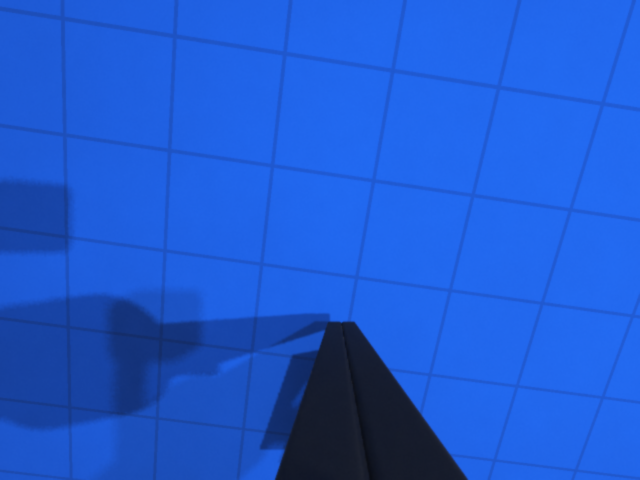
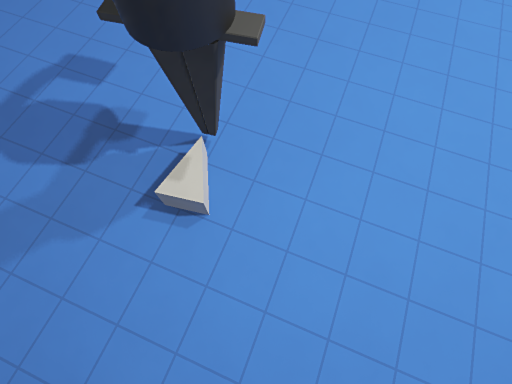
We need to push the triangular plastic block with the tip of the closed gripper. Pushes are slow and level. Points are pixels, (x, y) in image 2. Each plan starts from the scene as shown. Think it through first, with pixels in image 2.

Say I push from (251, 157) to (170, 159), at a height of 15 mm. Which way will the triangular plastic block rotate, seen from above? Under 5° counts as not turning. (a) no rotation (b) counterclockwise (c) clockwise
Center of mass: (190, 183)
Looking along the push, its line passes 24 mm right of the center of mass.
Pushing on the right turns it counterclockwise.
Answer: b

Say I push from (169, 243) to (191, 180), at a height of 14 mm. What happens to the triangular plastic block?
Center of mass: (190, 183)
The line of the push goes through the center of mass.
That leaves almost no lever to turn it.
Answer: It slides along with almost no turn.

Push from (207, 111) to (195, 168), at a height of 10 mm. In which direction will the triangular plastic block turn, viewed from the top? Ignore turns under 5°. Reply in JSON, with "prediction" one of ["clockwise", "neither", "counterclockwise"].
Center of mass: (190, 183)
The line of the push goes through the center of mass.
The fingertip meets that side 63° from head-on, so it slides along it, and the force ends up left of the center of mass.
That turns it clockwise.
Answer: {"prediction": "clockwise"}

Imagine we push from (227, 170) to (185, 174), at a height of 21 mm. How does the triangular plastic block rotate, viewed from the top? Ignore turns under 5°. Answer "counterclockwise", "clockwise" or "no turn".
Center of mass: (190, 183)
Looking along the push, its line passes 6 mm right of the center of mass.
Pushing on the right turns it counterclockwise.
Answer: counterclockwise

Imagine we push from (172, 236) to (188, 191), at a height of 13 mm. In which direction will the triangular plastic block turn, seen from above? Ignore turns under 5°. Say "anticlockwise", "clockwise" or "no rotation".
Center of mass: (190, 183)
The line of the push goes through the center of mass.
That leaves almost no lever to turn it.
Answer: no rotation

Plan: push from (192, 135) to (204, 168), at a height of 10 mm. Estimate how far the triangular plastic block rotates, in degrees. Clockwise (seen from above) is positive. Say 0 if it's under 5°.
Center of mass: (190, 183)
Looking along the push, its line passes 16 mm left of the center of mass.
Pushing on the left turns it clockwise.
Answer: 37
